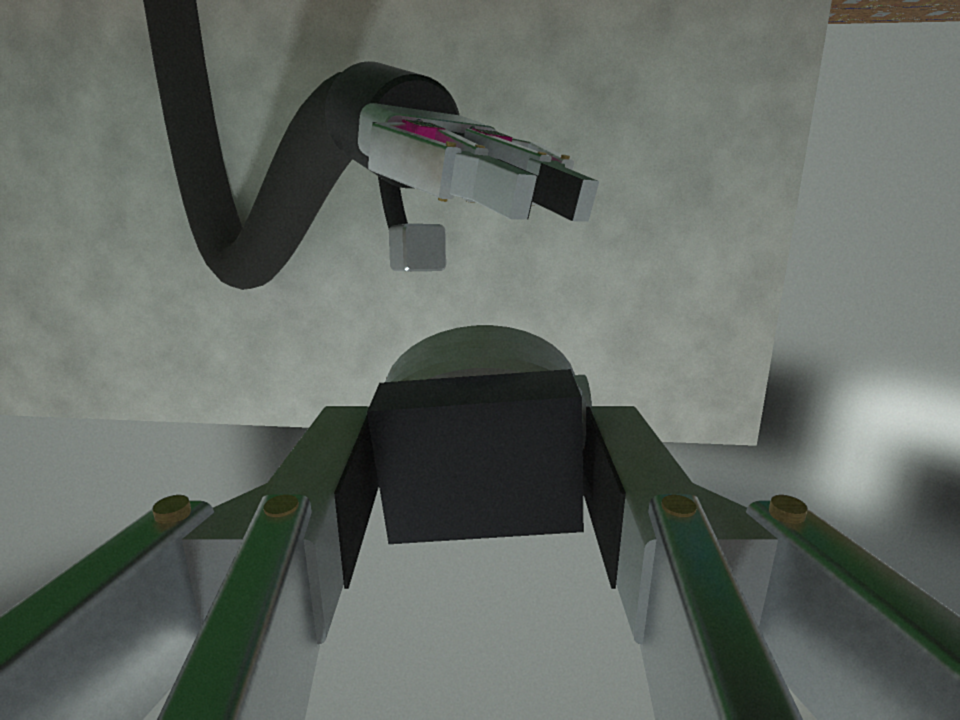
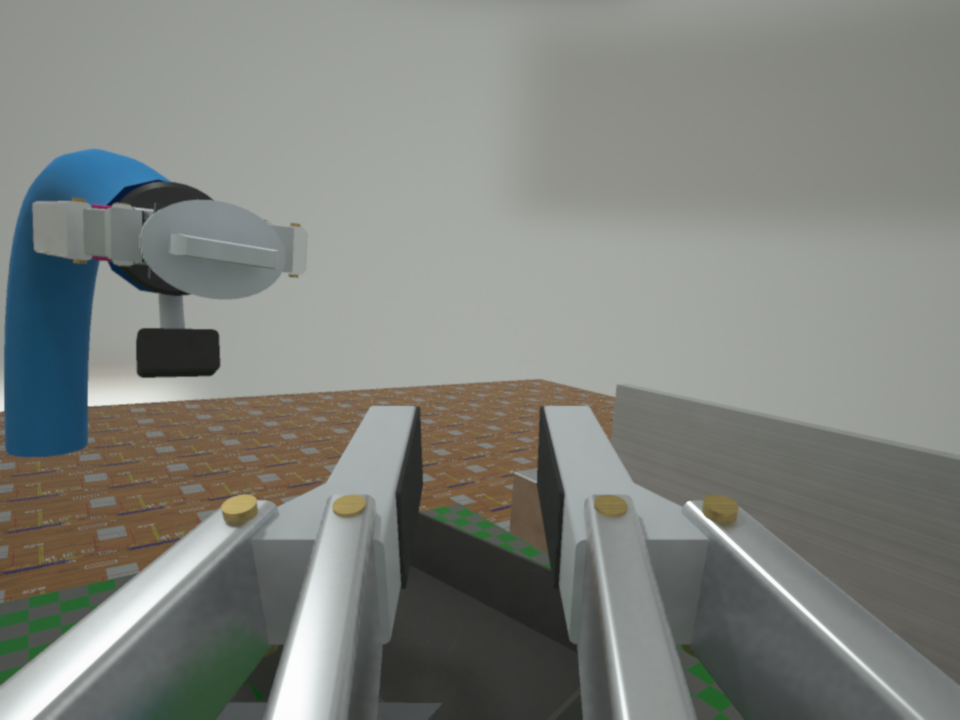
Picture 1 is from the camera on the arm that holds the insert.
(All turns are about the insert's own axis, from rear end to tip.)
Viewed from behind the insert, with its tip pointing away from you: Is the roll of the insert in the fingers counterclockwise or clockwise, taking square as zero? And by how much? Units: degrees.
counterclockwise, 4°

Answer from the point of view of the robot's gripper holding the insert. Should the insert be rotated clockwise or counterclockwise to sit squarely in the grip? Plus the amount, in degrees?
clockwise, 4°

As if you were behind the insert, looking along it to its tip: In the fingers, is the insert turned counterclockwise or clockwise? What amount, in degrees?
counterclockwise, 4°

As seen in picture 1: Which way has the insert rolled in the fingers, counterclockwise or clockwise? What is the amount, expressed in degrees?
counterclockwise, 4°
